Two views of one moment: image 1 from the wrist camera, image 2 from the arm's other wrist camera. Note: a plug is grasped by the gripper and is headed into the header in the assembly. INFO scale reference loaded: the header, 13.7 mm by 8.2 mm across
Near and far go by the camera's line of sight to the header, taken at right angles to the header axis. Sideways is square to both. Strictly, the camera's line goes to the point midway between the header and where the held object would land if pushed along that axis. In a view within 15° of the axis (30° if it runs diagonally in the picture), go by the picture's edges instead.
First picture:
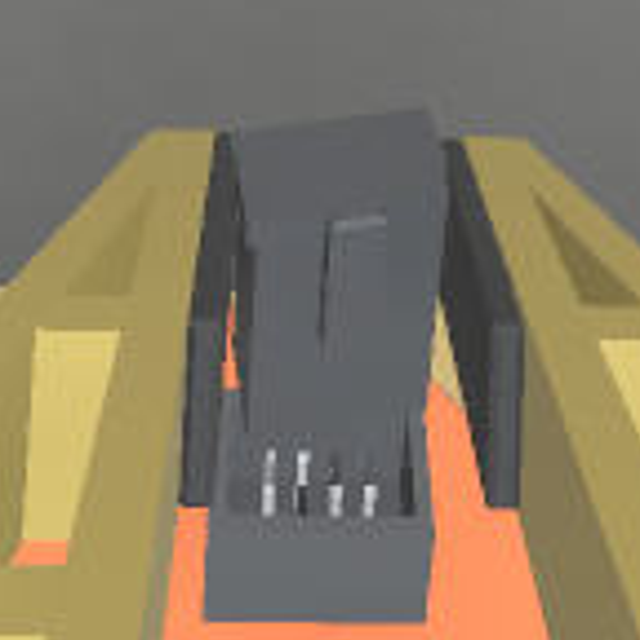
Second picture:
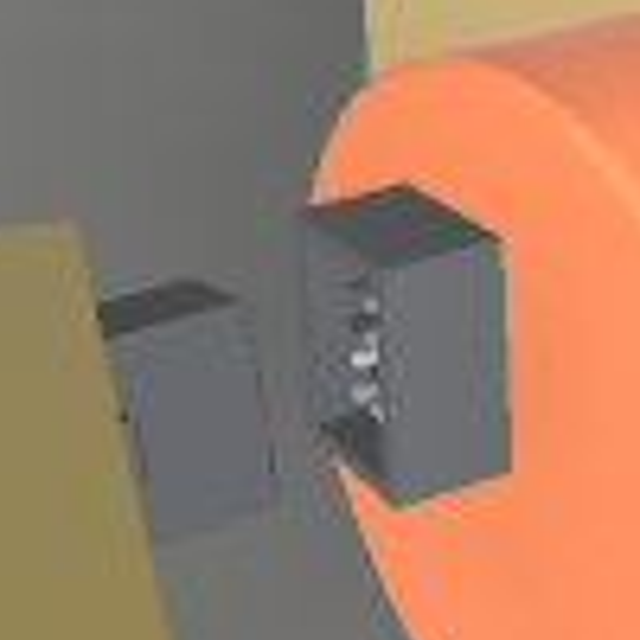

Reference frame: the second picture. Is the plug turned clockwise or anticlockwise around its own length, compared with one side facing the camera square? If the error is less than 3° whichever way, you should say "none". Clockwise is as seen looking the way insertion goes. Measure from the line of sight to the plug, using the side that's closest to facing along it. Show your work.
Across its tip, its midline runs from [220, 287] to [255, 488]
Square to the camera, that would run from [206, 287] to [270, 493]
So it's rolled about 20° clockwise
Final answer: clockwise
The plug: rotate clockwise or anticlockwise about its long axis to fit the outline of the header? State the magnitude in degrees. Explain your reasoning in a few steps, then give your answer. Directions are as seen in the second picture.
Across its tip, its midline runs from [220, 287] to [255, 488]
Matched to the header, that would run from [230, 293] to [245, 480]
So it's rolled about 12° anticlockwise
Final answer: clockwise, 12°
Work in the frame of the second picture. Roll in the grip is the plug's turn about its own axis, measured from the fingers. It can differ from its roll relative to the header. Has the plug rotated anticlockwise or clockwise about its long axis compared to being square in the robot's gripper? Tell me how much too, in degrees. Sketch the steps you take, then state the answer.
Across its tip, its midline runs from [220, 287] to [255, 488]
Square in the fingers, that would run from [230, 293] to [245, 480]
So it's rolled about 12° anticlockwise
Final answer: anticlockwise, 12°
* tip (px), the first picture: [327, 380]
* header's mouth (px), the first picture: [320, 458]
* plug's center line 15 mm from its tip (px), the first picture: [338, 217]
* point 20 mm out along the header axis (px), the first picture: [337, 248]
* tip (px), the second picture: [238, 388]
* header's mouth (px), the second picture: [343, 356]
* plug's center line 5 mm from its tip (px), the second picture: [167, 409]
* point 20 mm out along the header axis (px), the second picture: [62, 439]
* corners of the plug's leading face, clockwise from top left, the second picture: [195, 276], [247, 299], [283, 506], [228, 471]
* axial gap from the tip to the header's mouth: 7.8 mm
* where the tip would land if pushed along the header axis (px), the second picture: [343, 357]
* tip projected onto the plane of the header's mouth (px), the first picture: [320, 459]
